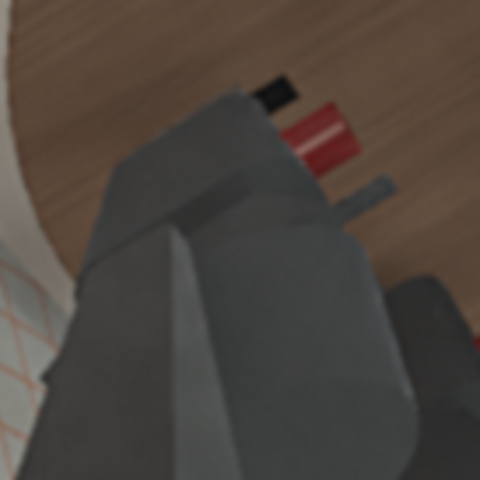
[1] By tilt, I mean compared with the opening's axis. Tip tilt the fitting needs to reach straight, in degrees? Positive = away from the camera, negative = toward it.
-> -9°
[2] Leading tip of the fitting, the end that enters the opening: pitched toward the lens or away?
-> Away
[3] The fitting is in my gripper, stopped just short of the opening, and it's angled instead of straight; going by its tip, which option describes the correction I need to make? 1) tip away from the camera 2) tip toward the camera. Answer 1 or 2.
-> 2
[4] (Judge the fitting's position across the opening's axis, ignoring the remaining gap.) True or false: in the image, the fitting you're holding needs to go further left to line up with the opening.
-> False
